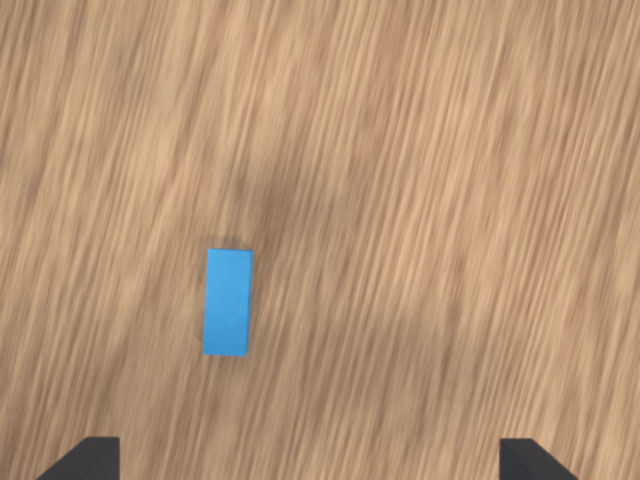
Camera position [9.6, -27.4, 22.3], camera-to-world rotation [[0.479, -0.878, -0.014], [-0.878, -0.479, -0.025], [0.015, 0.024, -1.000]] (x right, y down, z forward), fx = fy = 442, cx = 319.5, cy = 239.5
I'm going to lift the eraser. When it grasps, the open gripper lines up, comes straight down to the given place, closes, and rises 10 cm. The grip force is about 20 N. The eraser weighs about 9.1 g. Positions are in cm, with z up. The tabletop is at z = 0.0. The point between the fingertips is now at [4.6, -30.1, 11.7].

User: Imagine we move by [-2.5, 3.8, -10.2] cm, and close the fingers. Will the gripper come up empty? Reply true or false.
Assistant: true

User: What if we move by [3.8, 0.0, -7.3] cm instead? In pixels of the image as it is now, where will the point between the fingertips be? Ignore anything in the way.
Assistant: [356, 288]

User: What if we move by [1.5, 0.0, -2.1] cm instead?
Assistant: [336, 380]

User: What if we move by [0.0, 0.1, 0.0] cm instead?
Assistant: [305, 463]

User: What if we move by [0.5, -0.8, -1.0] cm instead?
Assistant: [345, 445]
